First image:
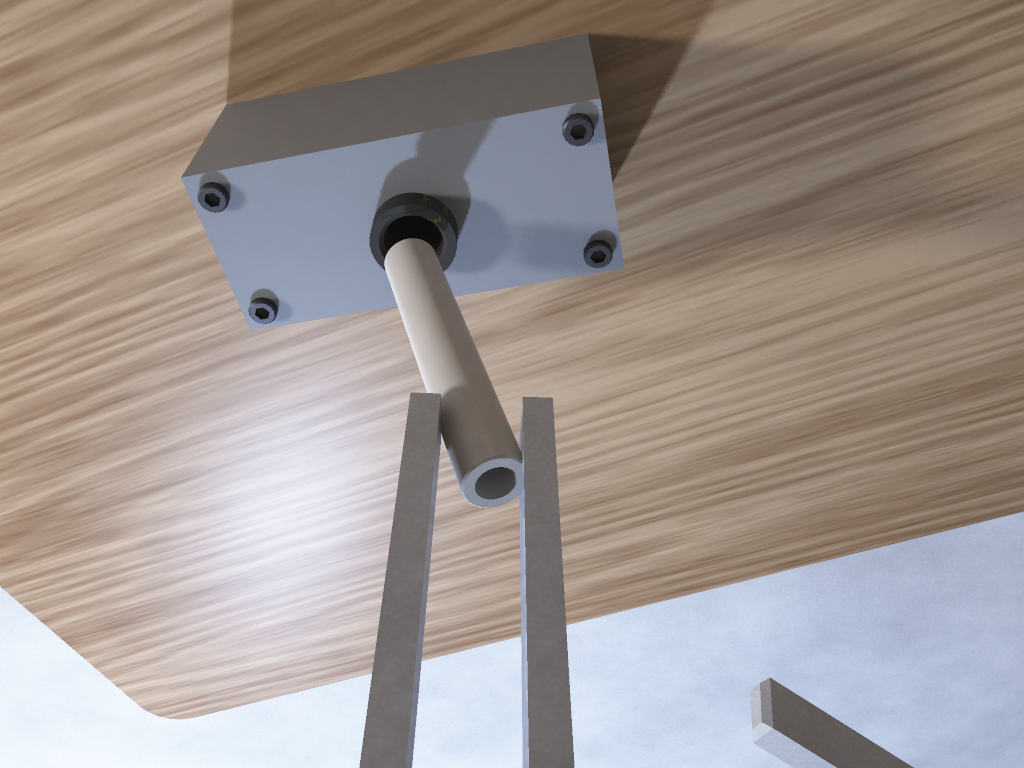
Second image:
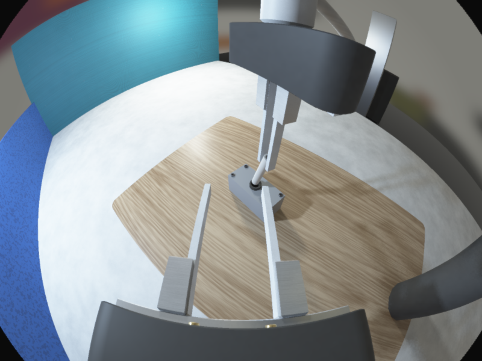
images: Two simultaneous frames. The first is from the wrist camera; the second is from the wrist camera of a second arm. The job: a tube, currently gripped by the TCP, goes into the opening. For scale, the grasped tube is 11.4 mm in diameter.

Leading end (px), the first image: (410, 261)
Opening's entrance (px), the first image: (413, 244)
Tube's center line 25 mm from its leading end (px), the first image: (435, 325)
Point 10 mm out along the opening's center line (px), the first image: (409, 267)
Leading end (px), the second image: (255, 181)
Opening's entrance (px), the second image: (255, 183)
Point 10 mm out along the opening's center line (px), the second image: (256, 179)
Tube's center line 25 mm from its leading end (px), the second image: (259, 174)
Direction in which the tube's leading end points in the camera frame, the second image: [-0.15, 0.40, 0.90]
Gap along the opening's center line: 6 mm
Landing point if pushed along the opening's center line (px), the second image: (255, 183)
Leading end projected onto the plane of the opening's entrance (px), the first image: (412, 247)

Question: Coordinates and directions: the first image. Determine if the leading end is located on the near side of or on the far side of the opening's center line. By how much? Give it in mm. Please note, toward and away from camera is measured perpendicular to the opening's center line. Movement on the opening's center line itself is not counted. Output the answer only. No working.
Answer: 1 mm to the far side

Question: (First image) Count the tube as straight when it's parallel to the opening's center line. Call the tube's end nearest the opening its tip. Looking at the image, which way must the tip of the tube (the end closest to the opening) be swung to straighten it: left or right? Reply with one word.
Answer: right

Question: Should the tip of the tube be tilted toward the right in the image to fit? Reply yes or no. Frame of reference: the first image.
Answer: yes

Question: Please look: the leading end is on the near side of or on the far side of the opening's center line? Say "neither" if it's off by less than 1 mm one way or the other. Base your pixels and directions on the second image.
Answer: neither
